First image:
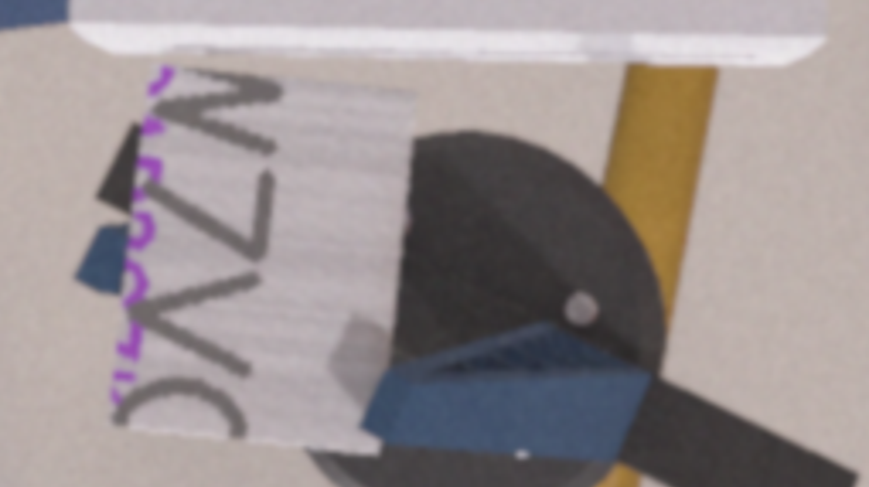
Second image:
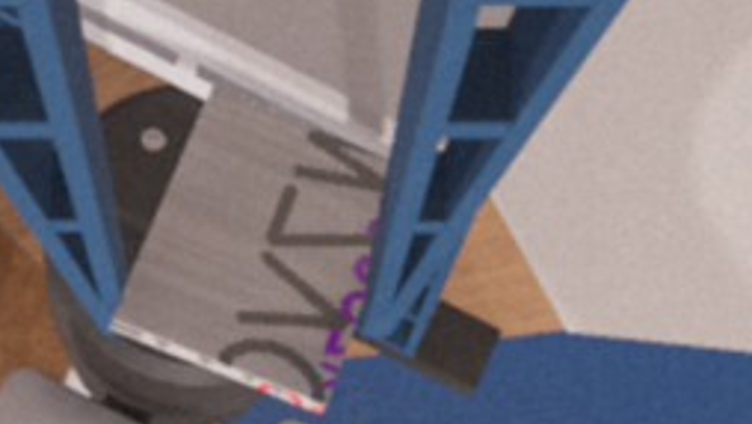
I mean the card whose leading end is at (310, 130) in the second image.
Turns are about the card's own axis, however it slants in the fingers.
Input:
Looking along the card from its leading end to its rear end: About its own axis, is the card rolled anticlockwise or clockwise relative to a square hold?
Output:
Anticlockwise
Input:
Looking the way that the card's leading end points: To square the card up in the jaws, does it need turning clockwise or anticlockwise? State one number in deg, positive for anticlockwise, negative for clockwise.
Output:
12
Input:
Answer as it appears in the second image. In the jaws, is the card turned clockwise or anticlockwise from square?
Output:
Clockwise
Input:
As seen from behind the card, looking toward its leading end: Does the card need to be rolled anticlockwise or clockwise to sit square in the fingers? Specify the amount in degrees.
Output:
Anticlockwise, 12°
